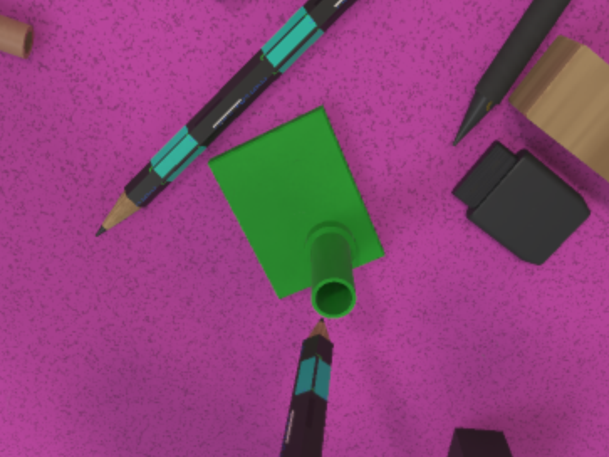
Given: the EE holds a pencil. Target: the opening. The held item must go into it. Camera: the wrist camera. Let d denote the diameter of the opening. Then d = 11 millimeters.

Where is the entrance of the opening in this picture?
(333, 298)
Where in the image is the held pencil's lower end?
(322, 319)
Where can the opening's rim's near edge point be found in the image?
(332, 281)
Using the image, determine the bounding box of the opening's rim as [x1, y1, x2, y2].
[315, 281, 352, 315]
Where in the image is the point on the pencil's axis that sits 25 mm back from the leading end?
(316, 357)
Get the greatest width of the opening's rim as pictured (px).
37
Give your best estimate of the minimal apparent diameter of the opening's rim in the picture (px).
33
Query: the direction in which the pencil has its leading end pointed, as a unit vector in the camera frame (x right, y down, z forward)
[0.10, -0.47, 0.88]
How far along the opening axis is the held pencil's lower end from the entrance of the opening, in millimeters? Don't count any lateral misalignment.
6.4 mm
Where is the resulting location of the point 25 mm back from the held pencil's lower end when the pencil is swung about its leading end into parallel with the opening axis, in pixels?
(323, 364)
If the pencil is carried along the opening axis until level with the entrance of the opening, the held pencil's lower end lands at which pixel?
(321, 309)
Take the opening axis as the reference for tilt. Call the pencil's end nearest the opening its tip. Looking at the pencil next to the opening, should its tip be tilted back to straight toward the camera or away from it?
Its tip should be tilted back toward the camera.
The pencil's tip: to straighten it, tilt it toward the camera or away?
Toward, by 5°.
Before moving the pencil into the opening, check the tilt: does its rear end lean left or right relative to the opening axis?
left
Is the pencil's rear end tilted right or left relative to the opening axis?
left
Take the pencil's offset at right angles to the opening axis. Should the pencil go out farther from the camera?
No
